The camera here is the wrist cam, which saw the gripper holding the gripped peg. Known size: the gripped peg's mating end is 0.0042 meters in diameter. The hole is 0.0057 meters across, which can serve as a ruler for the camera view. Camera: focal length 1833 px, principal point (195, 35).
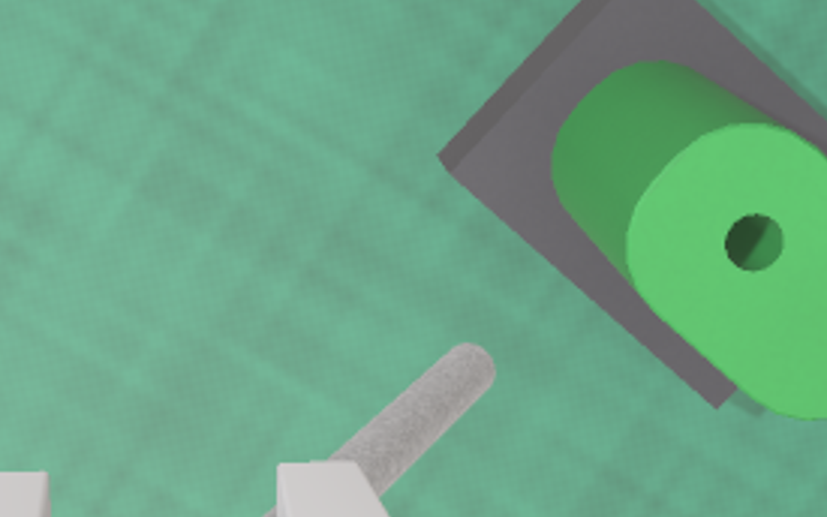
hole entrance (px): (754, 242)
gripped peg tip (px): (471, 367)
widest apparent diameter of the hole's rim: 60 px
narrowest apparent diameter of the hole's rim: 56 px
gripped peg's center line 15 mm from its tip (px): (406, 429)
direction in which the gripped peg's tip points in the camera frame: [0.45, -0.14, 0.88]
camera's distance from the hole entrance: 18.4 cm
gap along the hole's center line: 30.1 mm
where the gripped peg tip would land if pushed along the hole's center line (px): (415, 258)
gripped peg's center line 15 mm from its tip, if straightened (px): (508, 440)
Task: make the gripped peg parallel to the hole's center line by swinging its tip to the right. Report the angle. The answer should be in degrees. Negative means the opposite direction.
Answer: -28
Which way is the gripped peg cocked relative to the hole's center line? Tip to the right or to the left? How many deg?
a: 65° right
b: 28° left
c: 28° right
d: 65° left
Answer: c
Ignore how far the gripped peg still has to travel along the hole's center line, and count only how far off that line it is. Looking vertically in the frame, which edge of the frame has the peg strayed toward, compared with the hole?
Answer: The bottom edge
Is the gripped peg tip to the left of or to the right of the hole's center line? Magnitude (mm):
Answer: 32.5 mm left
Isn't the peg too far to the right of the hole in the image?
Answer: No
